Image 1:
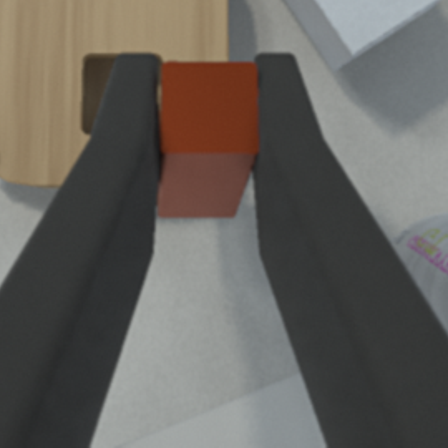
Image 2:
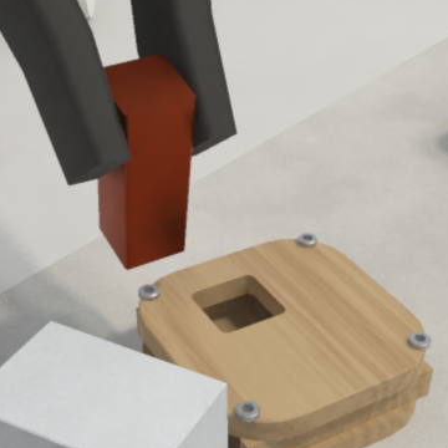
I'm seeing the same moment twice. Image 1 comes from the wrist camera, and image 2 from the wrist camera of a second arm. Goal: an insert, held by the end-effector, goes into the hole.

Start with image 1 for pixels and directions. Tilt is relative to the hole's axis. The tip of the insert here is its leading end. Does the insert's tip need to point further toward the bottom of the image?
No
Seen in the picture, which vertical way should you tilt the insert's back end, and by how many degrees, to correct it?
Down, 13°
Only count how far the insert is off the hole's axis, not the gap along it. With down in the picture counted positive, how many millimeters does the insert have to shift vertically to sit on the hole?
-17 mm
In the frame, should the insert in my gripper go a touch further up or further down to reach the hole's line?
up
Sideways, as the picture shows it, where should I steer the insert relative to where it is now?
Further left
